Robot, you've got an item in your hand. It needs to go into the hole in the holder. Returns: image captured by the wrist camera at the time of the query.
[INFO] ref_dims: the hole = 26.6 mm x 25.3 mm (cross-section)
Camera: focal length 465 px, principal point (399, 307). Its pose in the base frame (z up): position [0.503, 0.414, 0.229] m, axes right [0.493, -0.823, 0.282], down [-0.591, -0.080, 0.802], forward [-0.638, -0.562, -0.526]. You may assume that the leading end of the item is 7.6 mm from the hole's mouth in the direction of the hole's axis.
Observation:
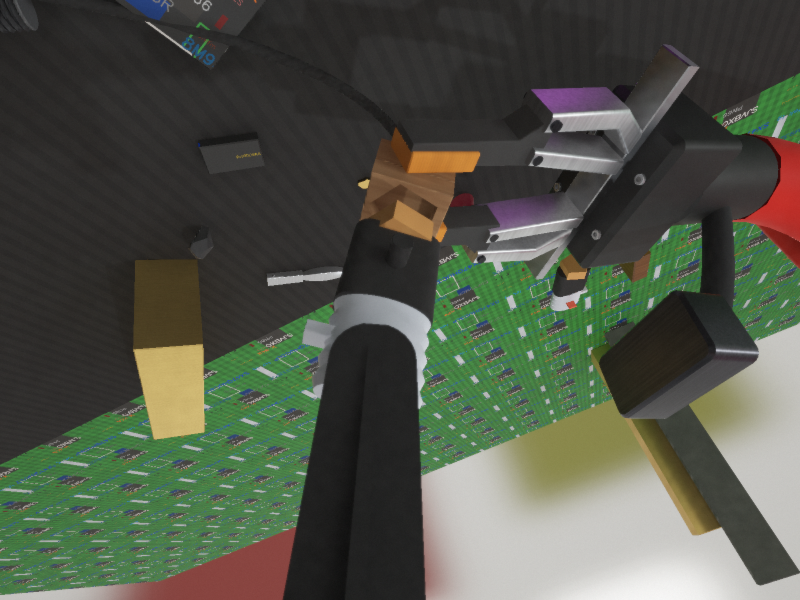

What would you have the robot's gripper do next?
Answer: It's lined up and straight, so guide it straight in.

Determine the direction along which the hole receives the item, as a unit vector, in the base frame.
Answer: [0.09, -0.41, -0.91]

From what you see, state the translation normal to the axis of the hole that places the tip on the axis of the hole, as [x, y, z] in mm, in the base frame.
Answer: [0.0, 0.0, 0.0]

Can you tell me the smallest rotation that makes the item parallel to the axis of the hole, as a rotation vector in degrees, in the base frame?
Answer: [0, 0, 0]

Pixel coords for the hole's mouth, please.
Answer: (402, 215)

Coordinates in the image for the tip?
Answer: (399, 228)

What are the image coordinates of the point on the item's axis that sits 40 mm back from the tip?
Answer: (383, 310)

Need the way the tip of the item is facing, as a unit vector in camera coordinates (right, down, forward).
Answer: [0.13, -0.75, 0.64]

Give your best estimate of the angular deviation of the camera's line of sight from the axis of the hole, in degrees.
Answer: 38.6°

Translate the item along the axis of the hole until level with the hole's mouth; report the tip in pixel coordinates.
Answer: (402, 215)

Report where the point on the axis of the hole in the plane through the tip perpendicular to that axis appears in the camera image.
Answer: (399, 228)
